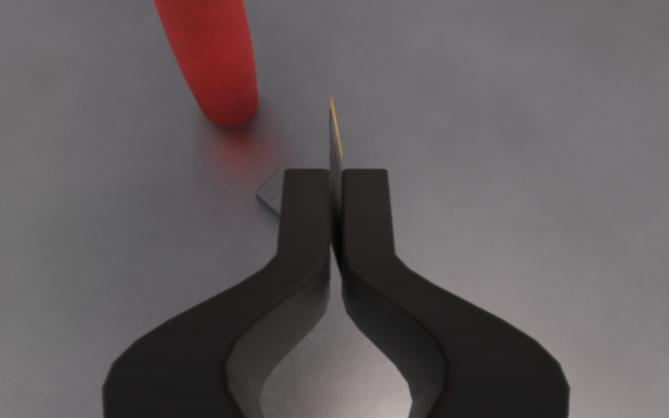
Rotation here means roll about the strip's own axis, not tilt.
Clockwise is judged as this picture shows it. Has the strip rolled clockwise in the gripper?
No
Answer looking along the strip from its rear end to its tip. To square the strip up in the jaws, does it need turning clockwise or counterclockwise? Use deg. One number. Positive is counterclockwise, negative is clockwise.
-8
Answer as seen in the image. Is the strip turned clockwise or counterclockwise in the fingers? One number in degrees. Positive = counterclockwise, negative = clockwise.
+8
